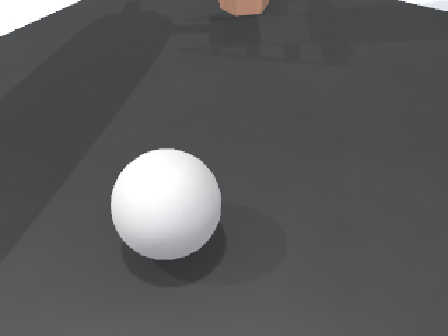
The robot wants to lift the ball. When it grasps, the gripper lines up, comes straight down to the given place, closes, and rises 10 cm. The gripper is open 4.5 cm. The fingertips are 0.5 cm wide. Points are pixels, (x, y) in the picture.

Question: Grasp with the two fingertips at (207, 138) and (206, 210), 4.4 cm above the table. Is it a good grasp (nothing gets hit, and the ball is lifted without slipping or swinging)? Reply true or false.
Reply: false
